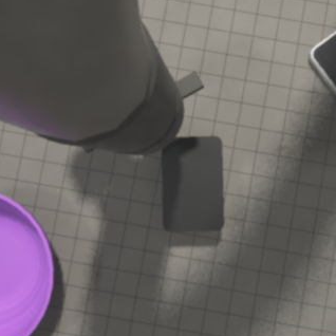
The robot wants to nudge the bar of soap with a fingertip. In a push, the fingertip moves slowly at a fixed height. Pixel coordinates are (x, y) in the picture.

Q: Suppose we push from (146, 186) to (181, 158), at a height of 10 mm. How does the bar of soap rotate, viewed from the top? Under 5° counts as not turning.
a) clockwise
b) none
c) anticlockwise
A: a
